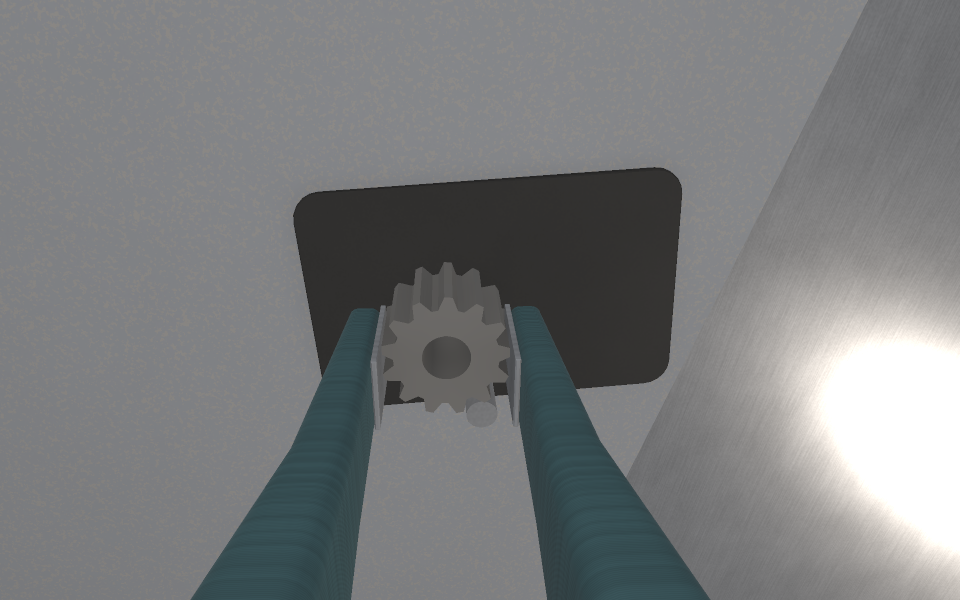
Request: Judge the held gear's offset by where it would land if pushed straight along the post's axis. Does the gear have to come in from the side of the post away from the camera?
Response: No
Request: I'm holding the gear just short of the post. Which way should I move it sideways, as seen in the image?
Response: Right.
